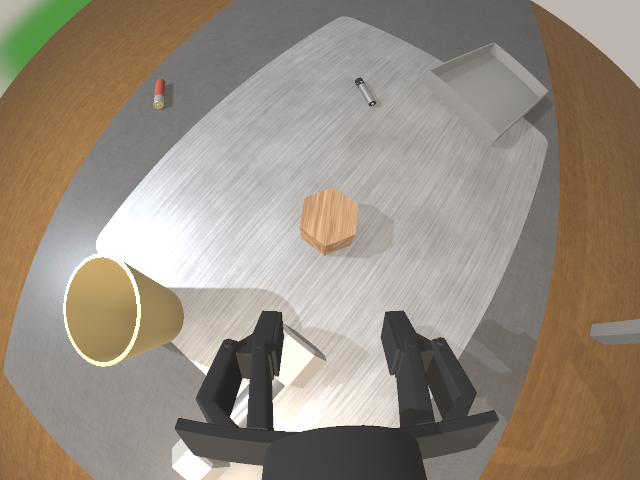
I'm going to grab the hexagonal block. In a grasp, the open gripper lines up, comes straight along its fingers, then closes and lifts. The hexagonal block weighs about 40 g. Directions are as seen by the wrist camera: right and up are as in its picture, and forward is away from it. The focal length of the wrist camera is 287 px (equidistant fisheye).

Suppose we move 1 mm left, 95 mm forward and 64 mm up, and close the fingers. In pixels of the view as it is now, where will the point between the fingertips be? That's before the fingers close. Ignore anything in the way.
(327, 220)

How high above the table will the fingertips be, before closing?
26 mm

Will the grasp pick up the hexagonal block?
Yes.
